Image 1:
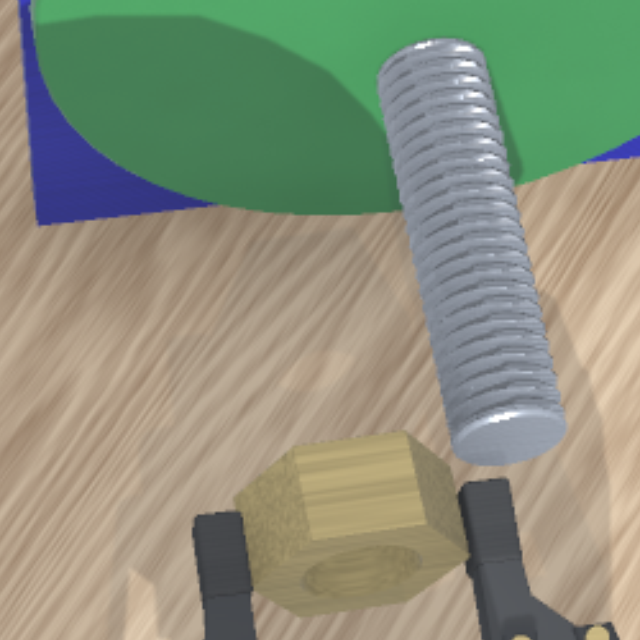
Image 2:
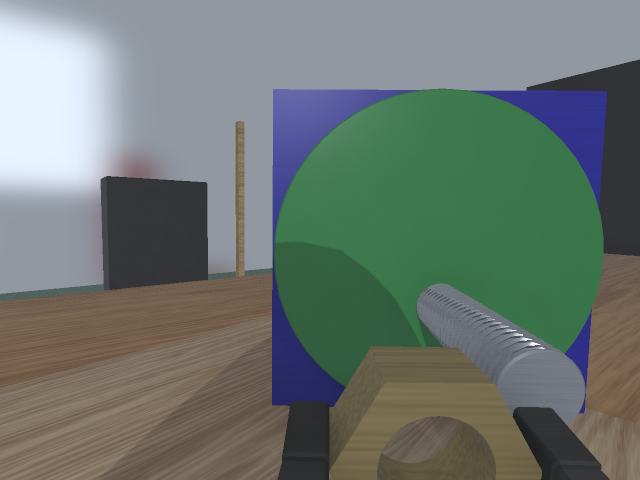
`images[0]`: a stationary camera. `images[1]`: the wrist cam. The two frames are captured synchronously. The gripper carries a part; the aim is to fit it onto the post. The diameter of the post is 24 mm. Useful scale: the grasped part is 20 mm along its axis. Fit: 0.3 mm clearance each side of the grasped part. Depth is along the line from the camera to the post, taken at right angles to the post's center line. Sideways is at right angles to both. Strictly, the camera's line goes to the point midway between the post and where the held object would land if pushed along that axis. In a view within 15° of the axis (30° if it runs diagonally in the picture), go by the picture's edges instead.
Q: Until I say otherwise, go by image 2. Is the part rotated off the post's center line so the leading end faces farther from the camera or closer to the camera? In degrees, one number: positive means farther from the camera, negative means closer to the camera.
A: -0.9
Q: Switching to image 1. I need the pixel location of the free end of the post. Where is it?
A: (510, 441)
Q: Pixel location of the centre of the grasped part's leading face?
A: (341, 480)
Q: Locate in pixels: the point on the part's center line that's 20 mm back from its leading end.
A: (361, 570)
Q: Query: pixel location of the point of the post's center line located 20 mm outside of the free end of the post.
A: (530, 531)
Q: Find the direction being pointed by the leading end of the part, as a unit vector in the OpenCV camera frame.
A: [-0.16, -0.91, 0.39]
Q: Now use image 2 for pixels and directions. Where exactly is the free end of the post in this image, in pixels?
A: (542, 393)
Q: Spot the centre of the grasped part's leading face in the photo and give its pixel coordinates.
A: (411, 418)
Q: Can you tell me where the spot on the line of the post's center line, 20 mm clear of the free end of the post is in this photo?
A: (598, 441)
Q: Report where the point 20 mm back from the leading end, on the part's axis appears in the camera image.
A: (435, 472)
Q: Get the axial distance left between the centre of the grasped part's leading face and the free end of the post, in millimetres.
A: 0.7 mm
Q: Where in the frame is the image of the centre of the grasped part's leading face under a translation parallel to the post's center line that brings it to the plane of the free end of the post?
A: (411, 416)
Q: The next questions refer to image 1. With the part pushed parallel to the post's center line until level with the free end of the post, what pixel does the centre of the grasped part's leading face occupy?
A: (341, 477)
